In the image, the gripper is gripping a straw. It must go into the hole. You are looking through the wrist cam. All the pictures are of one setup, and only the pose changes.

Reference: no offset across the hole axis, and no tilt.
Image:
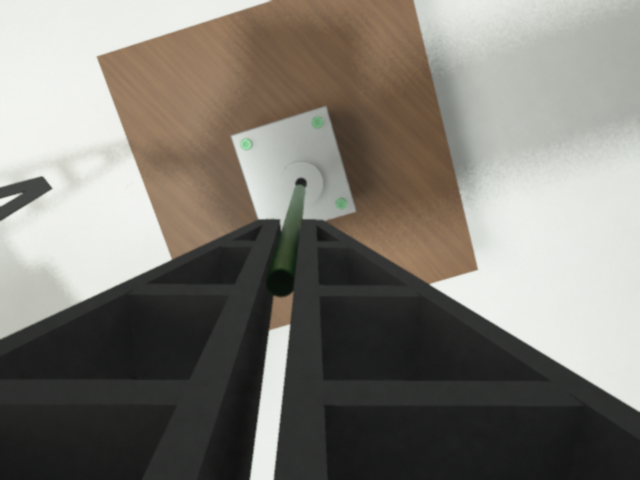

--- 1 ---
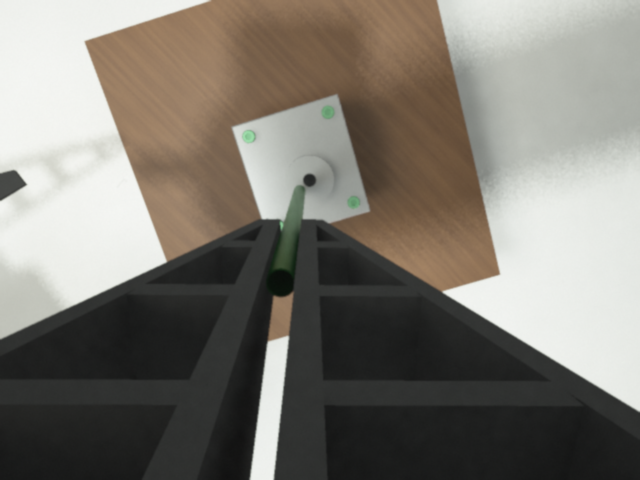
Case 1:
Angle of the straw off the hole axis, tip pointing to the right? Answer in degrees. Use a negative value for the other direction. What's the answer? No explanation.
0
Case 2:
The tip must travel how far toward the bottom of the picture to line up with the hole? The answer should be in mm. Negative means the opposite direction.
-3.4
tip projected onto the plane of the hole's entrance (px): [300, 188]
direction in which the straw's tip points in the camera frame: [-0.02, -0.21, 0.98]

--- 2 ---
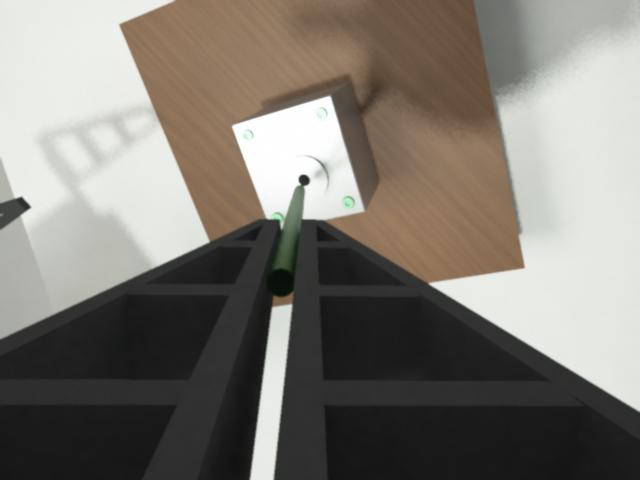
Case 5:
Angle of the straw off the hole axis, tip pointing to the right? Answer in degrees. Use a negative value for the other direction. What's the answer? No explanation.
-15
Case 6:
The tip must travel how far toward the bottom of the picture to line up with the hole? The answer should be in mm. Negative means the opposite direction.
-0.6
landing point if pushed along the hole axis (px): [307, 181]
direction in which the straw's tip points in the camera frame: [-0.02, -0.21, 0.98]

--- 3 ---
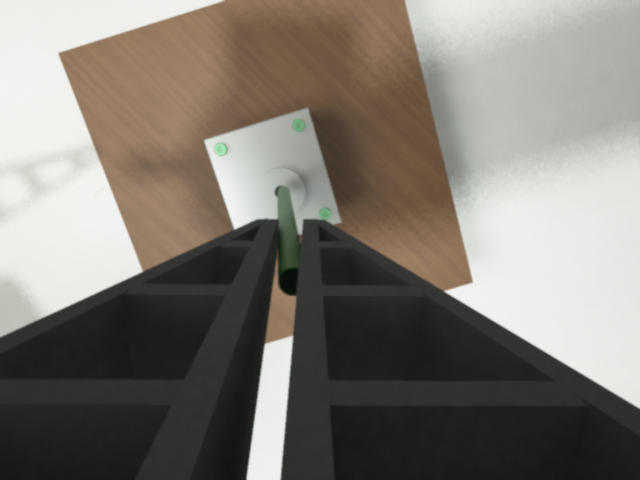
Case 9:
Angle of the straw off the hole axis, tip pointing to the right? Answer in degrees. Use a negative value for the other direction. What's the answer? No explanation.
-3
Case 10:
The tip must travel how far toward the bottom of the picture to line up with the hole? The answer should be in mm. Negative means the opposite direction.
1.1
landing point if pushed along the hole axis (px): [284, 189]
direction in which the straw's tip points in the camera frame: [-0.08, -0.21, 0.97]

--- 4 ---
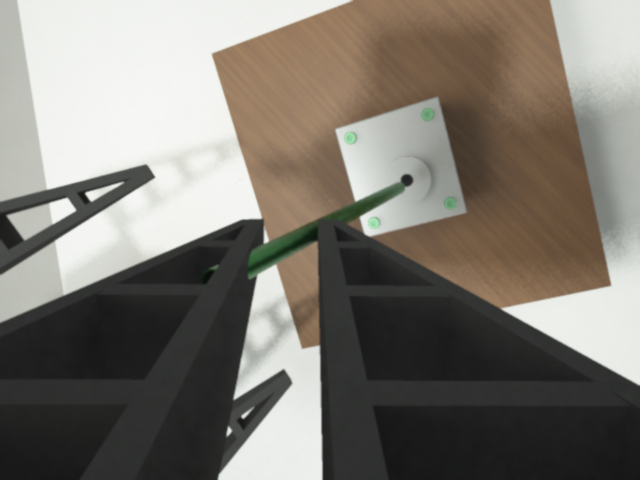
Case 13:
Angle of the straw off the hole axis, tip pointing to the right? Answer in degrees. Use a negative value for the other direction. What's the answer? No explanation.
10
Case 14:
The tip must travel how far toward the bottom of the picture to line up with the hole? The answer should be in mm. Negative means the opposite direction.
-1.3
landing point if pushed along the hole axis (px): [402, 183]
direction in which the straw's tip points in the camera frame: [0.37, -0.22, 0.90]

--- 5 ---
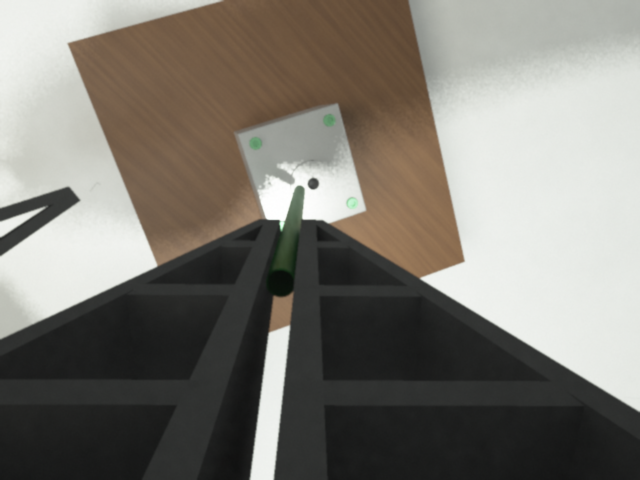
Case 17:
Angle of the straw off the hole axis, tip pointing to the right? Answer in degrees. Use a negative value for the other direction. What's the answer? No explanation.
11
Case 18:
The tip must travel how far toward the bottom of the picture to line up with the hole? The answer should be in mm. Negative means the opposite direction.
-0.1
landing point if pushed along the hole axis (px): [291, 184]
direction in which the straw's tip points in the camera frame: [-0.02, -0.21, 0.98]

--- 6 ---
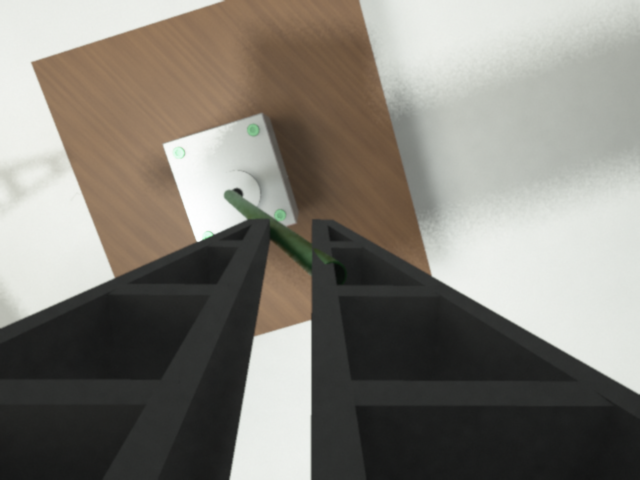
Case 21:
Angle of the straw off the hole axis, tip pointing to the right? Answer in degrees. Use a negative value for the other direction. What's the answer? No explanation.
-16
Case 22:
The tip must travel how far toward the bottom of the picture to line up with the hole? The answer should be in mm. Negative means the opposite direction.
1.4
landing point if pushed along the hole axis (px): [237, 190]
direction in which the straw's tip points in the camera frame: [-0.29, -0.19, 0.94]

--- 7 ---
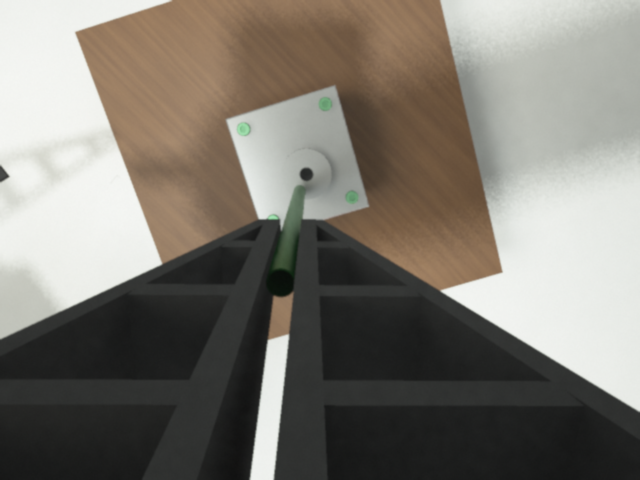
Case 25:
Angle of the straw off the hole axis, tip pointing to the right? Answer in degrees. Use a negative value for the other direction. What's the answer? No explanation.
0
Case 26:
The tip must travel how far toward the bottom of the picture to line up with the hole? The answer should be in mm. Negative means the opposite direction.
-6.2
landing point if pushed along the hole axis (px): [299, 190]
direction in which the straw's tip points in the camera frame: [-0.02, -0.21, 0.98]
